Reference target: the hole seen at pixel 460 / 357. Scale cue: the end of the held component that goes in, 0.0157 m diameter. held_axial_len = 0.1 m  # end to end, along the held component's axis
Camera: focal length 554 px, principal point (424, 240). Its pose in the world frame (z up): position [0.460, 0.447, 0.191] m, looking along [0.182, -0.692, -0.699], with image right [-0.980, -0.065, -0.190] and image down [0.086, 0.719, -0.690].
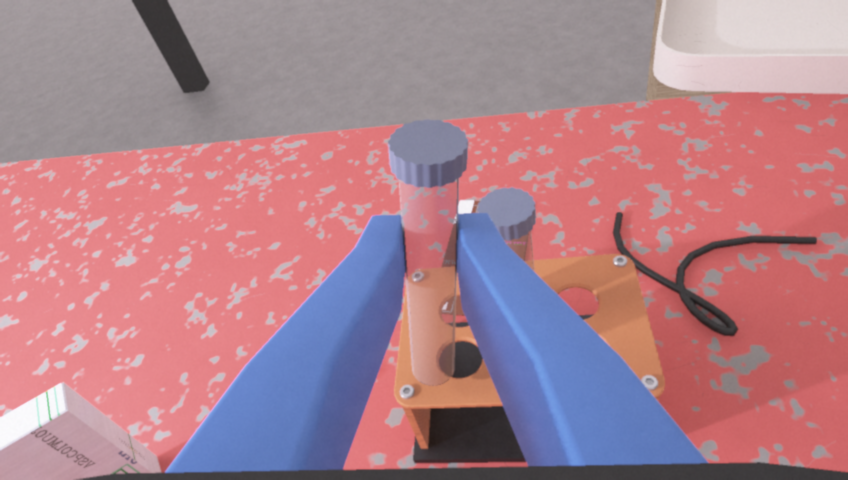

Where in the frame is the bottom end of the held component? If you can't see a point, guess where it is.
(433, 368)

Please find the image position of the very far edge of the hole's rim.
(454, 339)

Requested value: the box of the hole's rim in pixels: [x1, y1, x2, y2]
[438, 338, 482, 377]

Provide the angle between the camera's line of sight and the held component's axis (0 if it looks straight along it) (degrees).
33°

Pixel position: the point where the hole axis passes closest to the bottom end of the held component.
(457, 346)

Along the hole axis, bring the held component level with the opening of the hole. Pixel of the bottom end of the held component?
(436, 379)

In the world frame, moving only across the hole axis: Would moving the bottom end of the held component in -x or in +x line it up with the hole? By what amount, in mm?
-x, 9 mm

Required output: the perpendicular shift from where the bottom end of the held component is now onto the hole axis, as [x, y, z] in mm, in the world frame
[-8.7, -9.2, 0.0]

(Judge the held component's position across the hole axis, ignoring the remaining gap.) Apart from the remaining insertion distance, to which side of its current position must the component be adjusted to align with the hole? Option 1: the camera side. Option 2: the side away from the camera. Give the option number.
2

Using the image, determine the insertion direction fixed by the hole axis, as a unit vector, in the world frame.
[0.00, 0.00, -1.00]

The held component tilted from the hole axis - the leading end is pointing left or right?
left

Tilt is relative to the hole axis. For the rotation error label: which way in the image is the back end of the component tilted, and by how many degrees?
Right, 10°

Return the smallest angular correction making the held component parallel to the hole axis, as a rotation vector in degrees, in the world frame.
[-2, 10, 0]
